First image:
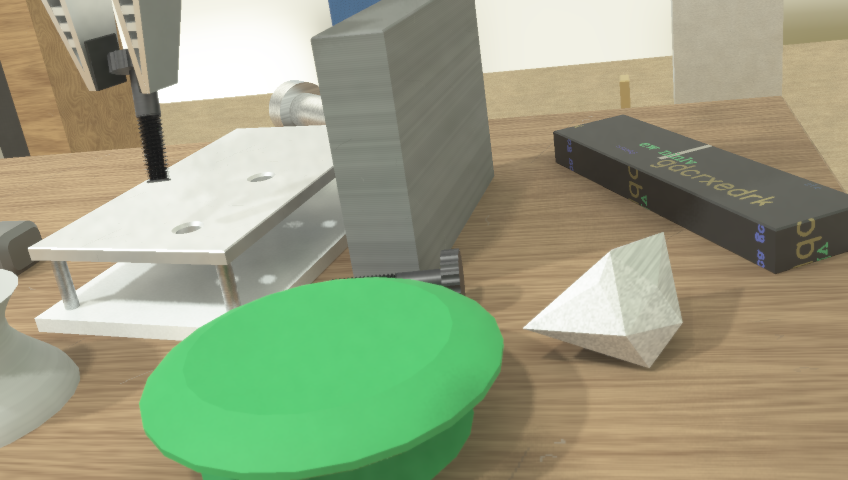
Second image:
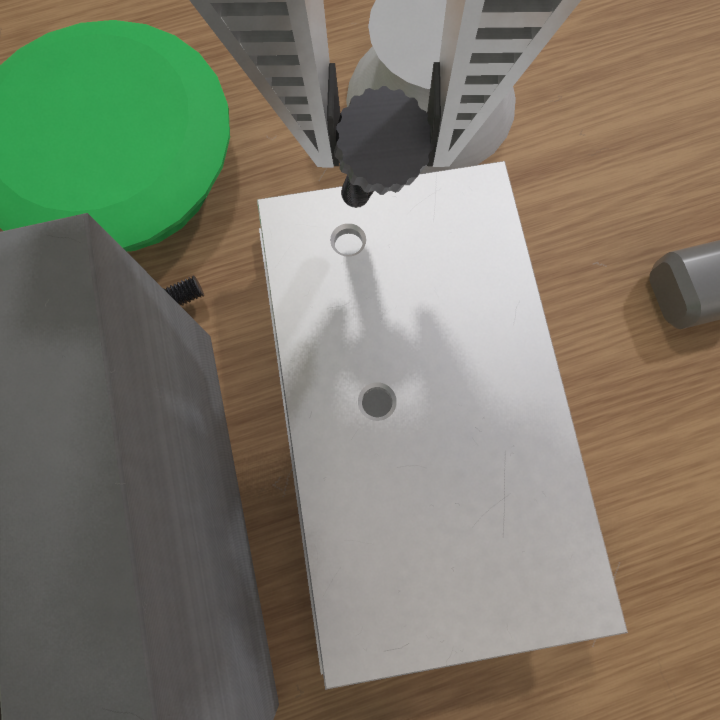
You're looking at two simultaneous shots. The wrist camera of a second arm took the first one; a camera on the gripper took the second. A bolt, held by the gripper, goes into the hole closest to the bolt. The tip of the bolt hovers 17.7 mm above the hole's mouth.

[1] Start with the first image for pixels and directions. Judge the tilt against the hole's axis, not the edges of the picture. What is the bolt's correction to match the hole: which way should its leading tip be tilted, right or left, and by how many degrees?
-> Right, 5 degrees

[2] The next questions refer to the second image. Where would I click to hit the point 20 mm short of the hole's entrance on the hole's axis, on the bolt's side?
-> x=346, y=205

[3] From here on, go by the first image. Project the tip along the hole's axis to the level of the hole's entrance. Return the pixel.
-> x=172, y=232

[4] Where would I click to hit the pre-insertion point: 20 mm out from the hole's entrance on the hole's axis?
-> x=173, y=170

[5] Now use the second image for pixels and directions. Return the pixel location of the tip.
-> x=355, y=193

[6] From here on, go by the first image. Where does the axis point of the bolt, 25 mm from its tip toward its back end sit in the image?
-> x=146, y=103

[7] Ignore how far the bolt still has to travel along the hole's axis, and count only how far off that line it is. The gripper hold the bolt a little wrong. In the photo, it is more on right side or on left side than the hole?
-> Left side

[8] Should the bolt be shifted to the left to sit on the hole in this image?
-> No

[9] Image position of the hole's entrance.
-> x=187, y=227

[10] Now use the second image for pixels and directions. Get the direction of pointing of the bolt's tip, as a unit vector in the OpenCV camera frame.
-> [-0.15, -0.04, 0.99]

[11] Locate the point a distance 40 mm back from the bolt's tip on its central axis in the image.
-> x=384, y=139

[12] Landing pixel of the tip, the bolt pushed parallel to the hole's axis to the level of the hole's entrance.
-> x=355, y=224

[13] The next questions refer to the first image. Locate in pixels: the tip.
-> x=159, y=181

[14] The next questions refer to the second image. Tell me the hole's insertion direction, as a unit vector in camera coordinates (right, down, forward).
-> [0.00, 0.23, 0.97]

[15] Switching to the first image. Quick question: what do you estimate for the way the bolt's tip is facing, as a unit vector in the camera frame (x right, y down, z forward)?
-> [0.13, 0.99, 0.07]

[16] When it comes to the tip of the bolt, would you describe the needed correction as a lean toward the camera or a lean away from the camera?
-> Away

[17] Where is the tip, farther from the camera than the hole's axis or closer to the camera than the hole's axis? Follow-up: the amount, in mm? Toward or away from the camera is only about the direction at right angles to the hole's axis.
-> Closer, 1.5 mm

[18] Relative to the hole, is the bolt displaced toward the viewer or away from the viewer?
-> Toward the viewer

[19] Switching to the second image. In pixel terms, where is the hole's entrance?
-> x=348, y=239
